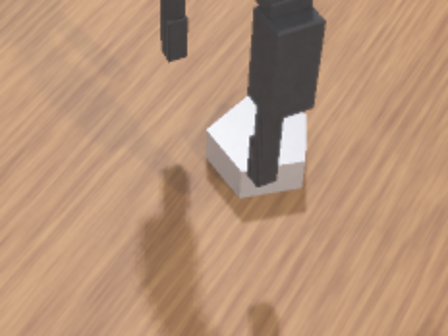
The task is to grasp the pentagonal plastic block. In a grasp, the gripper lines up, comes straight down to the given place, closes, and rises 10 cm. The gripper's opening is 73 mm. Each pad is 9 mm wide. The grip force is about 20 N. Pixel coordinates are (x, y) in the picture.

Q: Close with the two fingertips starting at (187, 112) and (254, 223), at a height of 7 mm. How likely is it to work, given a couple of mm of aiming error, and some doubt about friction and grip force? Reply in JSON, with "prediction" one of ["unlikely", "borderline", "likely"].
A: {"prediction": "borderline"}
